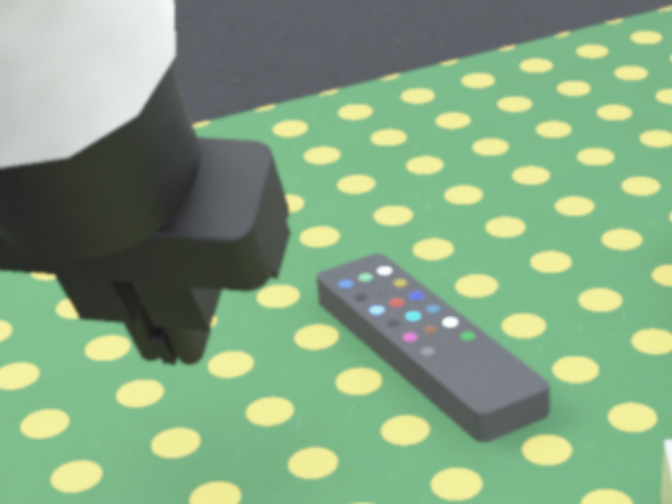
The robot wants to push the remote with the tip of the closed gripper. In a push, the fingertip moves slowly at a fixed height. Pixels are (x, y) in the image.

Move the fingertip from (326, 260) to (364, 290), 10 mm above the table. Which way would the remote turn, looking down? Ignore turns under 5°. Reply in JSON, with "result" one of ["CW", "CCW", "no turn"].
{"result": "no turn"}
